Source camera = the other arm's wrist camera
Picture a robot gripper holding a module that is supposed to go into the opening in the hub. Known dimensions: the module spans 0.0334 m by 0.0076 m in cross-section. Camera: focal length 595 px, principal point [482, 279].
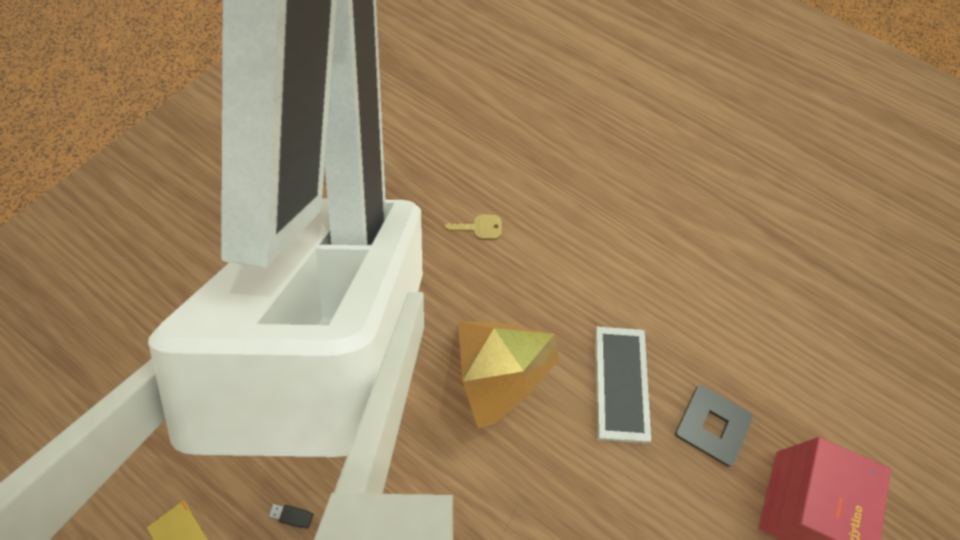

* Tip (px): [277, 234]
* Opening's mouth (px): [321, 281]
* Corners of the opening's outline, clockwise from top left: [315, 248], [369, 249], [328, 325], [256, 324]
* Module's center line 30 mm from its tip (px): [285, 72]
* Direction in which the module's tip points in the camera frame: [-0.18, 0.90, 0.39]
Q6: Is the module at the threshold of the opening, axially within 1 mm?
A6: No
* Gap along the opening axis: 9.2 mm
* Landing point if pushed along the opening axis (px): [283, 278]
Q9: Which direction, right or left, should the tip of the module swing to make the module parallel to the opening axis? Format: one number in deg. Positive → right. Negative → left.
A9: 9
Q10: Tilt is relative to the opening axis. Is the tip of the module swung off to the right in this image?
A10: No.
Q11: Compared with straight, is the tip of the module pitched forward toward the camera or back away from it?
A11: The tip is pitched back away from the camera.
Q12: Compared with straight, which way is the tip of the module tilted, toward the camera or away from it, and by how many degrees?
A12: Away from the camera, 4°
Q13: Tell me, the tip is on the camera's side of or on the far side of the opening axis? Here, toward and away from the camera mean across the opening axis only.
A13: Far side
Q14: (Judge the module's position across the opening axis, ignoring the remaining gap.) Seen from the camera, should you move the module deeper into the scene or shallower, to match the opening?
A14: Shallower
